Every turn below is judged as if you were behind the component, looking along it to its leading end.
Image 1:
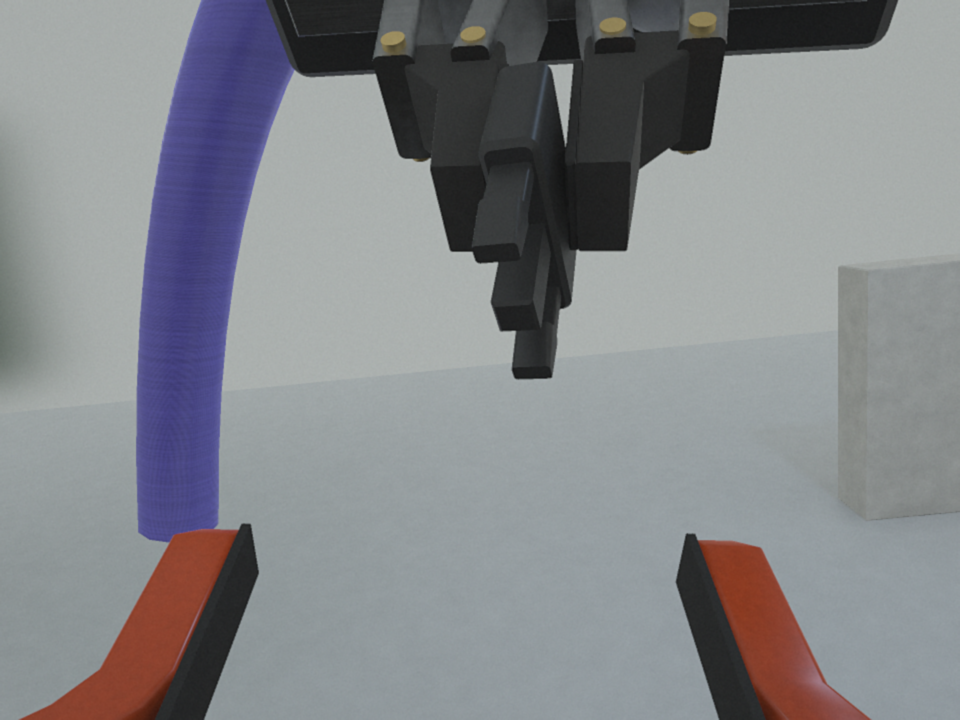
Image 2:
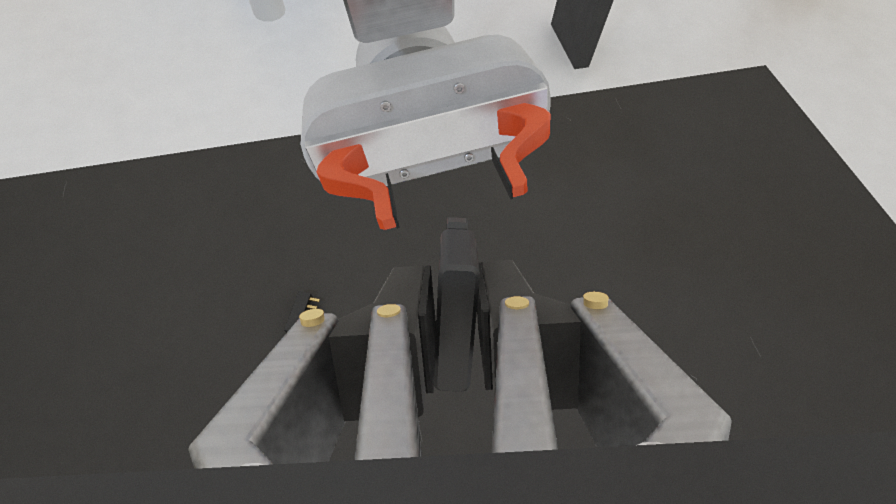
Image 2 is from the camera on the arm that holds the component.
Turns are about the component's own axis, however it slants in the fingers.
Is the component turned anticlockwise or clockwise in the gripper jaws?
Clockwise
